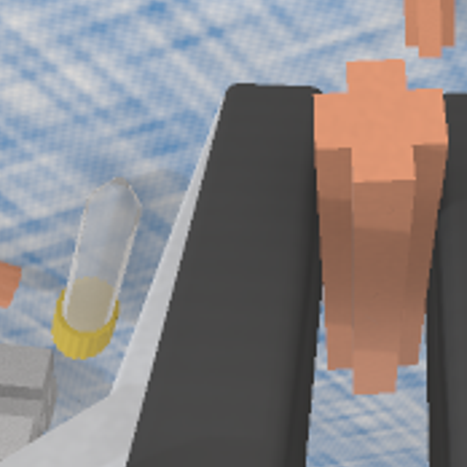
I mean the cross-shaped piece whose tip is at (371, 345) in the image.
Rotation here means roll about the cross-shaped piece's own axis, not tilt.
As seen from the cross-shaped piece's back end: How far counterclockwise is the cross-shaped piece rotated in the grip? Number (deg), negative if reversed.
6
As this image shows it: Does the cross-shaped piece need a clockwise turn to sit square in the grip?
Yes
